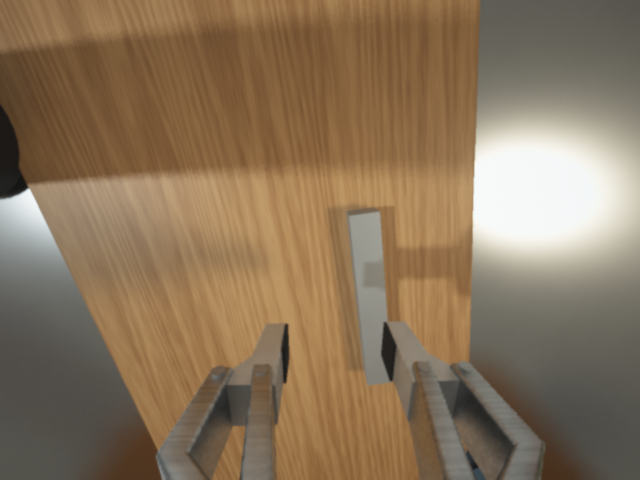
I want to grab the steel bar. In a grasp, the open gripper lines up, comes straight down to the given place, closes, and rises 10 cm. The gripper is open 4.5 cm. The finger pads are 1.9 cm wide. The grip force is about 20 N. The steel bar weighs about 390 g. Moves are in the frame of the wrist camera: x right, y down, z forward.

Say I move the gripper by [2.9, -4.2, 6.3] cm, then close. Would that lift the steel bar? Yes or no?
Yes

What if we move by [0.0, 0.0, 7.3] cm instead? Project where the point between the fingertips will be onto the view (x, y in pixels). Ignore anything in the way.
[329, 303]

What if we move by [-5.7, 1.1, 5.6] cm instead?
[249, 324]

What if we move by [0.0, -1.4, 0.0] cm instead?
[335, 310]

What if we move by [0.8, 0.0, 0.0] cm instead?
[353, 339]
